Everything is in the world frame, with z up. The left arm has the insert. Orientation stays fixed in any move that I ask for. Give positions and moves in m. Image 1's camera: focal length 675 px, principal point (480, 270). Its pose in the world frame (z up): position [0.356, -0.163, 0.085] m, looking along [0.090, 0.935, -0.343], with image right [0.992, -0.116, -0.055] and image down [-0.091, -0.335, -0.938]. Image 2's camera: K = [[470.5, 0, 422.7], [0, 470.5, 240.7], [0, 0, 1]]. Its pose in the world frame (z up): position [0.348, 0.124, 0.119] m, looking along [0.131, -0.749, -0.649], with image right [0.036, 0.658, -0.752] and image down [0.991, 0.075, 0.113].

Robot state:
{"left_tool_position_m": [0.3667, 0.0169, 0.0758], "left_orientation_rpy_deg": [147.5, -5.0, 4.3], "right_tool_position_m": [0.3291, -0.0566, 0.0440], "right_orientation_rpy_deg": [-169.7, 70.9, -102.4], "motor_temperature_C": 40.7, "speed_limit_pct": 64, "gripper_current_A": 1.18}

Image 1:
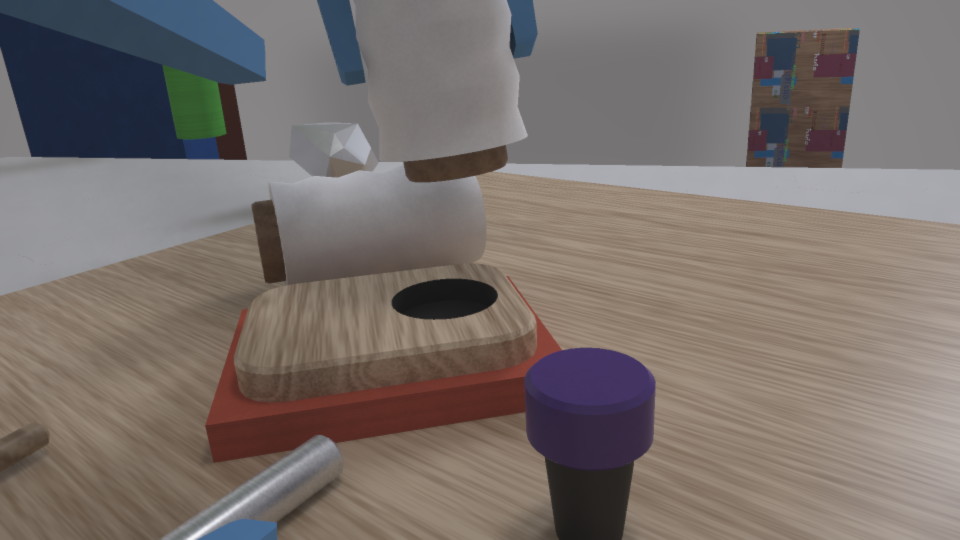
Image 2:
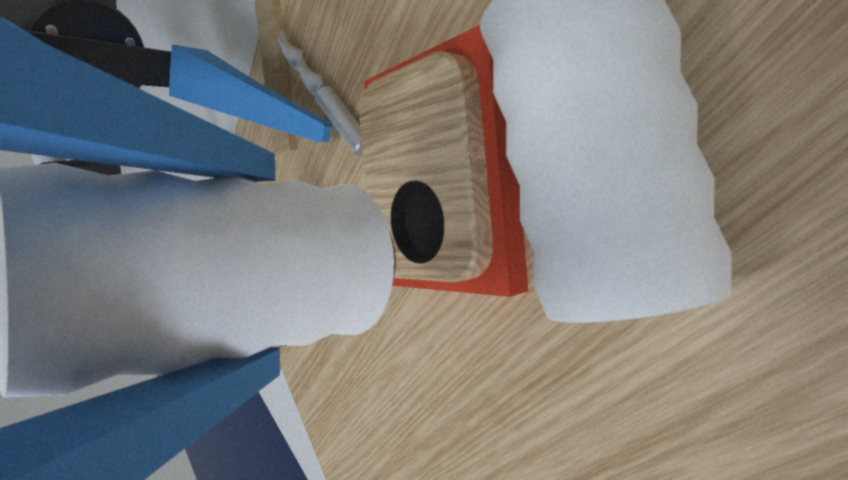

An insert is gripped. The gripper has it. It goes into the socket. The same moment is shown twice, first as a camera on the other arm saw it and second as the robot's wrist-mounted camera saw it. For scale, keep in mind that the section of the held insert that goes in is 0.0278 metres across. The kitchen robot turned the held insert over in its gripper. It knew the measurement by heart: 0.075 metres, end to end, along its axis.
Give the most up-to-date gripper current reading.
1.18 A
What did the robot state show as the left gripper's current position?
[0.3667, 0.0169, 0.0758]
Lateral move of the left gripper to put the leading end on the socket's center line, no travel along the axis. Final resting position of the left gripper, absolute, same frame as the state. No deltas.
[0.3601, 0.0033, 0.0758]
